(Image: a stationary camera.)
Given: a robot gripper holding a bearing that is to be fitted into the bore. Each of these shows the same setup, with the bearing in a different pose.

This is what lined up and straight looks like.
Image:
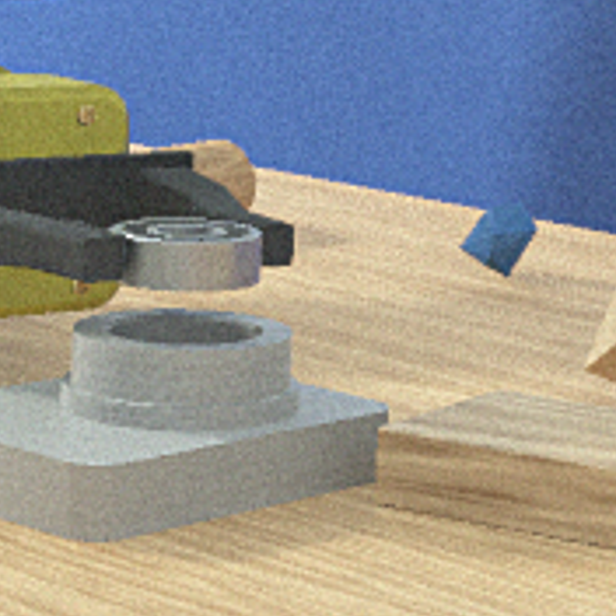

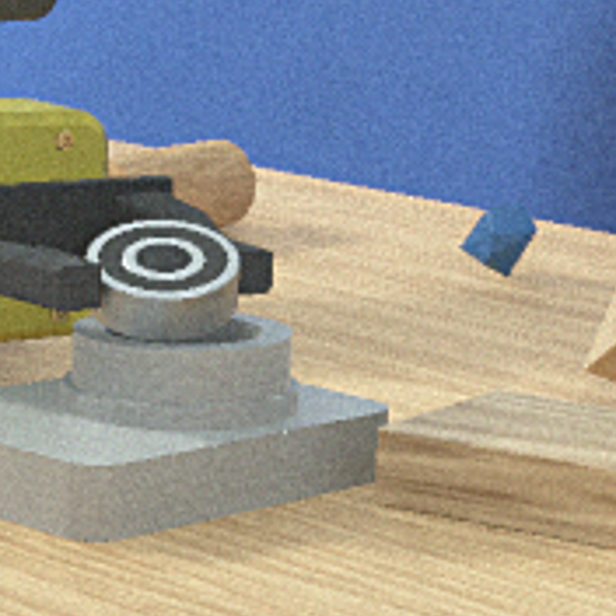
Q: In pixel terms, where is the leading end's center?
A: (161, 300)

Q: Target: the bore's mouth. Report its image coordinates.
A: (183, 328)

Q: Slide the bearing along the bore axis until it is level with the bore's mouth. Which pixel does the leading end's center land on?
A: (161, 331)

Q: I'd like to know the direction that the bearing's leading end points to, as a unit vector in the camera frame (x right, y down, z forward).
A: [-0.10, 0.87, 0.48]

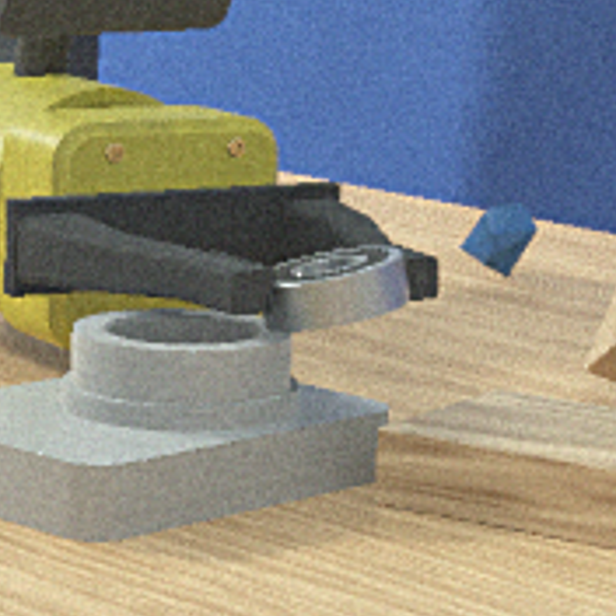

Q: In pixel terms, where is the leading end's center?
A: (337, 311)

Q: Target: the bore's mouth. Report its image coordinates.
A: (183, 328)

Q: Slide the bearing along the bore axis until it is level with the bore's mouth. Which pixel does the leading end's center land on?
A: (337, 328)

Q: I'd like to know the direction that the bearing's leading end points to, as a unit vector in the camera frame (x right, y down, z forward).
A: [0.17, 0.97, 0.17]
